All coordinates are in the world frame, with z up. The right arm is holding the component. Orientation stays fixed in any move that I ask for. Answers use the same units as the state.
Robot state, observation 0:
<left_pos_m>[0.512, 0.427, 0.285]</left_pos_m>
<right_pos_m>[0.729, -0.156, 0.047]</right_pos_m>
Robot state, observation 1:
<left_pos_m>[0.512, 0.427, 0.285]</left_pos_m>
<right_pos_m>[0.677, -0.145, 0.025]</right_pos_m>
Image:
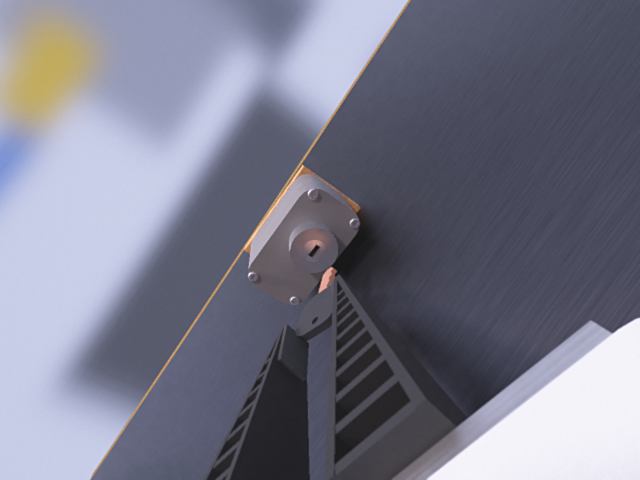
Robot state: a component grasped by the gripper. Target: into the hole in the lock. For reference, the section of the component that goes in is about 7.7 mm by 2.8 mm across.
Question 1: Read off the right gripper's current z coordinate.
0.025 m
